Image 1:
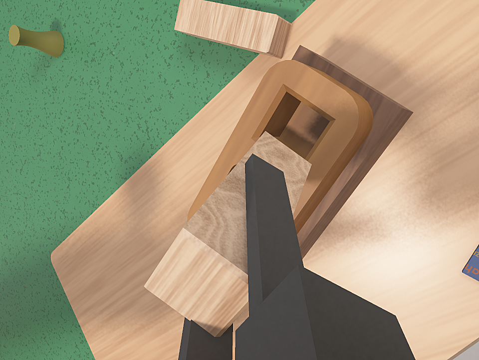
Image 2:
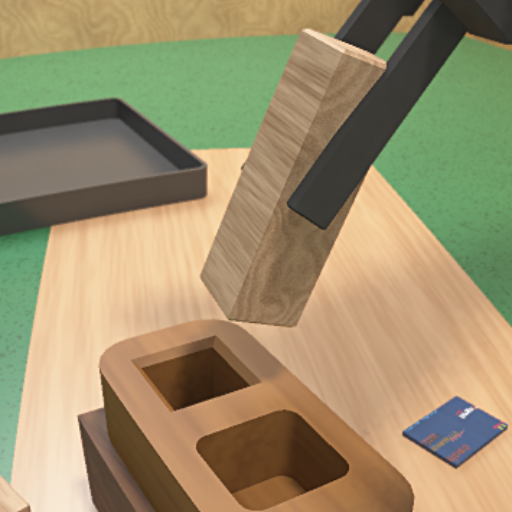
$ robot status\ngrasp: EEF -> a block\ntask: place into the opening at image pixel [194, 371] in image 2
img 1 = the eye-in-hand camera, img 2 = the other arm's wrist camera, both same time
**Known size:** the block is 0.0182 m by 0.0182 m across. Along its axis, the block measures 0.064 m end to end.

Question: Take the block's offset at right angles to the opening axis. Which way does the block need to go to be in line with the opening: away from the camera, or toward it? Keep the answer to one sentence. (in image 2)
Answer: It needs to go away from the camera.

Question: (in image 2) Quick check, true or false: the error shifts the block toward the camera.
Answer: True

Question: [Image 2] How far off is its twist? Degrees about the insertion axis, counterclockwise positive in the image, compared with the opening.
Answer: -5

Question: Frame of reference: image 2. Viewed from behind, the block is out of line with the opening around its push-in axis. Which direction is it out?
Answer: Clockwise

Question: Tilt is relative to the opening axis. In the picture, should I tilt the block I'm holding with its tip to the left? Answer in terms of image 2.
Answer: No

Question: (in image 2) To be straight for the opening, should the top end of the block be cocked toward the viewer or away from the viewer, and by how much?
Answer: Toward the viewer, 3°

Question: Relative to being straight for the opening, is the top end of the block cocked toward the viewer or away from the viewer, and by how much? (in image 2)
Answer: Away from the viewer, 3°

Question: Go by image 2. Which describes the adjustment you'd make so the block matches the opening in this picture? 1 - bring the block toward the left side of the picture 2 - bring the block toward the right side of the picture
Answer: 1

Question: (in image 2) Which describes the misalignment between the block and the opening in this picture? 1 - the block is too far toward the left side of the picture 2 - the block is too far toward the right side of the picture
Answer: 2
